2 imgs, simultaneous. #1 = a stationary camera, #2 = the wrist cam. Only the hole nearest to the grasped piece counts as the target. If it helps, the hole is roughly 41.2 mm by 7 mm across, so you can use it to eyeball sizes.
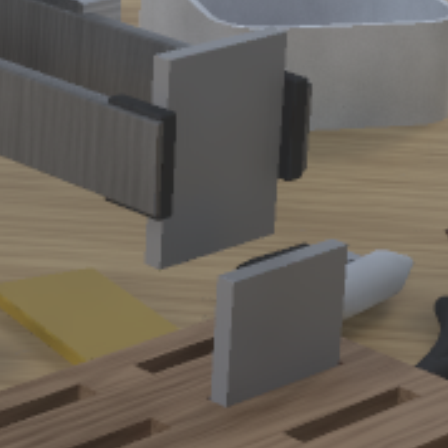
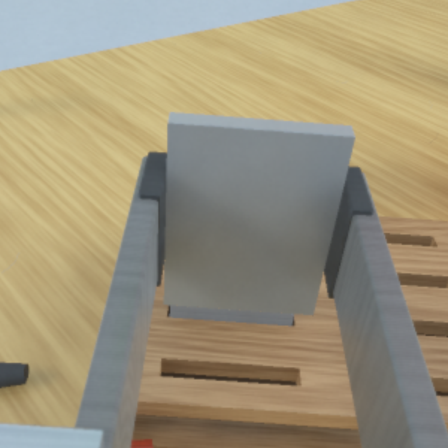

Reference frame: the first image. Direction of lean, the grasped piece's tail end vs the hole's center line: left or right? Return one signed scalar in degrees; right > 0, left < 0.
0
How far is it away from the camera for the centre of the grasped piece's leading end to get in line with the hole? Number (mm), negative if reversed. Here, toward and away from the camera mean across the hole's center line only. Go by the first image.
0.4
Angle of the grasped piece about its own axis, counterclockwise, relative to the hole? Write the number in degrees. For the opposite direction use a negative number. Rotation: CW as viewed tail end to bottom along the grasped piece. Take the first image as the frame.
0
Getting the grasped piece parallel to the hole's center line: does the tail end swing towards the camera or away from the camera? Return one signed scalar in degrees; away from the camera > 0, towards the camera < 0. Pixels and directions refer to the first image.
0
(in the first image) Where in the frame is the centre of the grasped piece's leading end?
[210, 249]
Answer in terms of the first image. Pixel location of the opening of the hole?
[203, 348]
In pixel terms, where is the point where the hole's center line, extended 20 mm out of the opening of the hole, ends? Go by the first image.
[207, 273]
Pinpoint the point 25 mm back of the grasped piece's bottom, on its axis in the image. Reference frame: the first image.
[215, 151]
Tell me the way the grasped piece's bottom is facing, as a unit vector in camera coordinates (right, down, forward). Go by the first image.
[-0.03, 0.92, 0.39]
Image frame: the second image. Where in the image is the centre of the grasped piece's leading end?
[238, 304]
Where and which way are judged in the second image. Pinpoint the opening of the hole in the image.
[230, 372]
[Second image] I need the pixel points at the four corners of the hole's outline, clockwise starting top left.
[161, 358], [299, 368], [301, 386], [158, 376]
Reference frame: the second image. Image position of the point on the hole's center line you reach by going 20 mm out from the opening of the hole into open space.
[236, 323]
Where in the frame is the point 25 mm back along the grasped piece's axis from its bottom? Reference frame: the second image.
[248, 227]
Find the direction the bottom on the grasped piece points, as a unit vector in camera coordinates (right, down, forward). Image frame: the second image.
[-0.06, 0.77, 0.63]
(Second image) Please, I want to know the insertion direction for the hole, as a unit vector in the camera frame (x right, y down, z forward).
[-0.06, 0.77, 0.63]
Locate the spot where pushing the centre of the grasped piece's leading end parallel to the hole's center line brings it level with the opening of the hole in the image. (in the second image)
[230, 370]
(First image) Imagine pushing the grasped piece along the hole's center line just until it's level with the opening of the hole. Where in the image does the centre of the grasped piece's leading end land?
[205, 349]
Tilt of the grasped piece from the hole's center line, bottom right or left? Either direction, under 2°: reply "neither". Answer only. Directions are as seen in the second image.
neither
